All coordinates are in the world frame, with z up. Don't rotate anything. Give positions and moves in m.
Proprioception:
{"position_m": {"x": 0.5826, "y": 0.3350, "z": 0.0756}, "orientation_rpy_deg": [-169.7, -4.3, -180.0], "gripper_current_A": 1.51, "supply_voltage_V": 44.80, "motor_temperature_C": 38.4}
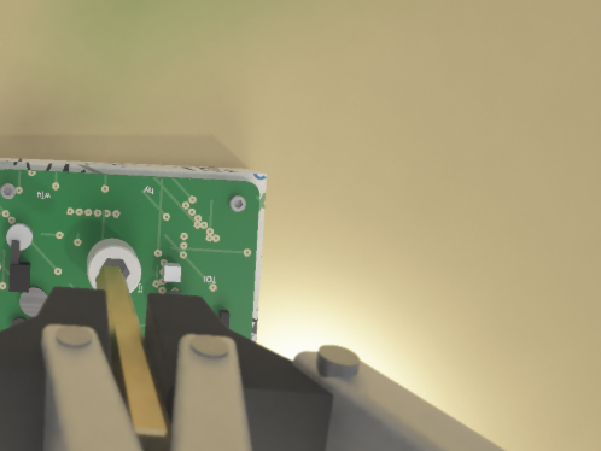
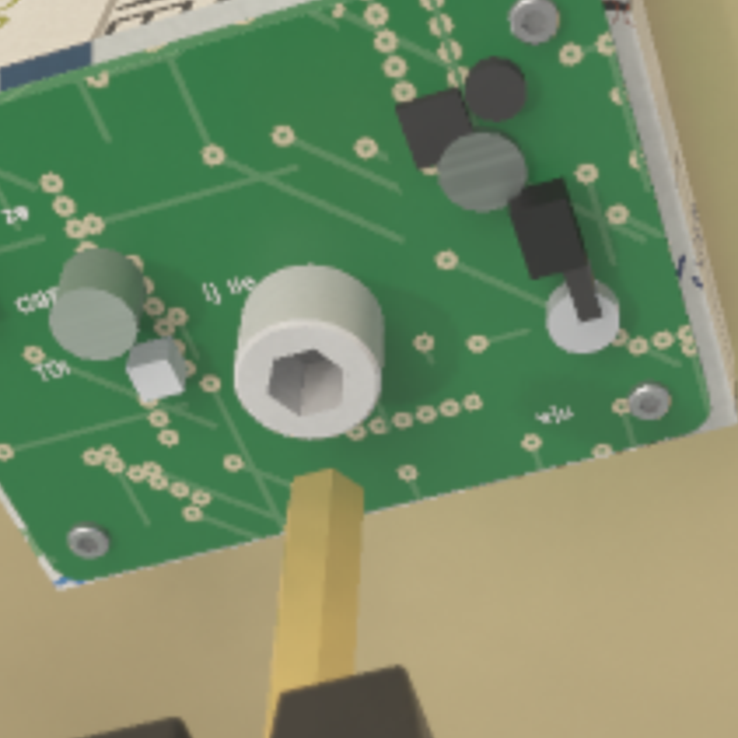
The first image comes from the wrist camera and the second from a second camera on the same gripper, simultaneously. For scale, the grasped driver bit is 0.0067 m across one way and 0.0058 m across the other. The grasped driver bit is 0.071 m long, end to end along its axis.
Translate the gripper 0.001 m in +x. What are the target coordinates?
{"x": 0.5836, "y": 0.3350, "z": 0.0756}
